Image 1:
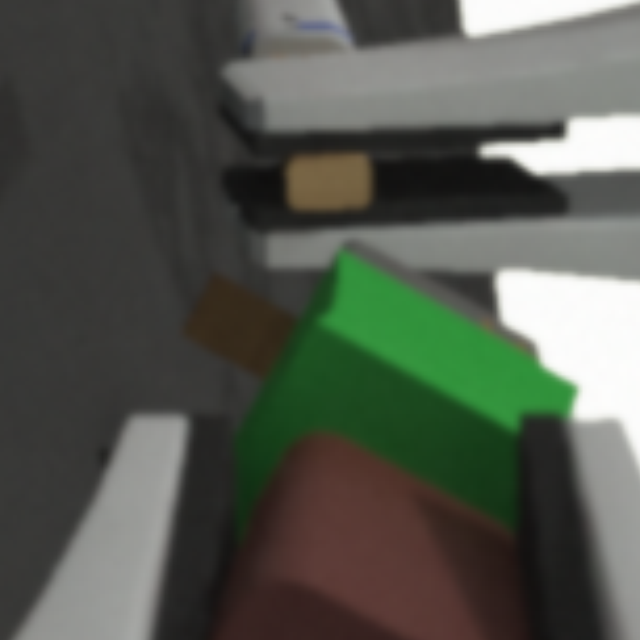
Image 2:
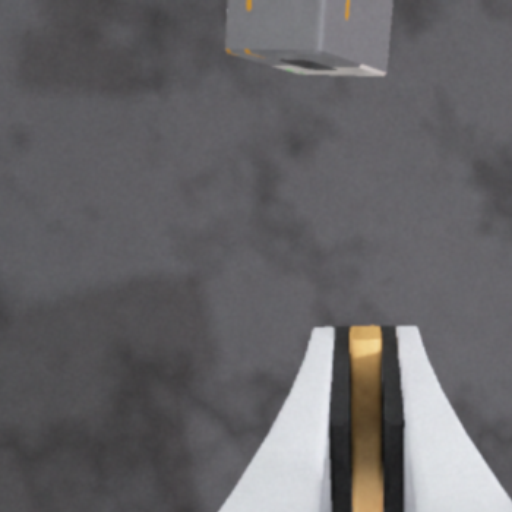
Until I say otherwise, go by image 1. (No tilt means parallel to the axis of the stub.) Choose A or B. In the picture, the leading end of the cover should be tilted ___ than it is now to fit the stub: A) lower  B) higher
B
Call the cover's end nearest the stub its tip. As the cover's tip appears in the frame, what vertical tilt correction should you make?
Tip tilted up
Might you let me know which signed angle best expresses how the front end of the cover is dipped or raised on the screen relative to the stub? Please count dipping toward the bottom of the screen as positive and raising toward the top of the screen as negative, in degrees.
+6°
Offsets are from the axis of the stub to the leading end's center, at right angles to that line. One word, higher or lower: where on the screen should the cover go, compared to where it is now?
higher
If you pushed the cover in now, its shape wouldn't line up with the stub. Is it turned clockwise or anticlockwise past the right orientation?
It's turned clockwise past it.
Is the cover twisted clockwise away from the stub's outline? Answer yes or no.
Yes
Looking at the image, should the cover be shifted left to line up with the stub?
Yes
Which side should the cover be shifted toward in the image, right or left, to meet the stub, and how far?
Left, 2.8 mm
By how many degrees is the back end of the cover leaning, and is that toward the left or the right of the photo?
6°, toward the left.
